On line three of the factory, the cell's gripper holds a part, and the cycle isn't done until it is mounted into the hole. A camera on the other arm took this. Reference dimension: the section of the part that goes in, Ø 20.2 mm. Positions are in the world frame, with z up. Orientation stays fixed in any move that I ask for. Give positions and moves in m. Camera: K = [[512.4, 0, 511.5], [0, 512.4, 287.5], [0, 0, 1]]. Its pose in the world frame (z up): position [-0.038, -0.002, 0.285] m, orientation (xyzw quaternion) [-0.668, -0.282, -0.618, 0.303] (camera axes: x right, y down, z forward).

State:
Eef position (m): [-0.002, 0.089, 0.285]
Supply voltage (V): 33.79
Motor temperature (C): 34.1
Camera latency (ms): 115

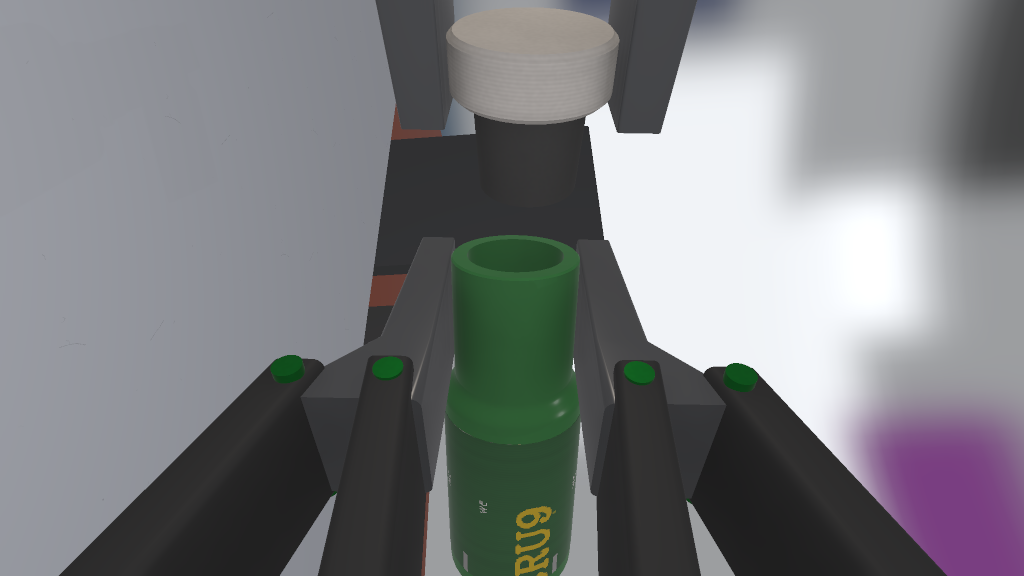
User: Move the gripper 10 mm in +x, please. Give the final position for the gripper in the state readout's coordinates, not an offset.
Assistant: [0.008, 0.089, 0.285]
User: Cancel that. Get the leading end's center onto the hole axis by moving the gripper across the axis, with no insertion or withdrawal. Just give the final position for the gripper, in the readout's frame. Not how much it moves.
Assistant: [-0.002, 0.089, 0.283]
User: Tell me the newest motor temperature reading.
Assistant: 34.1 C
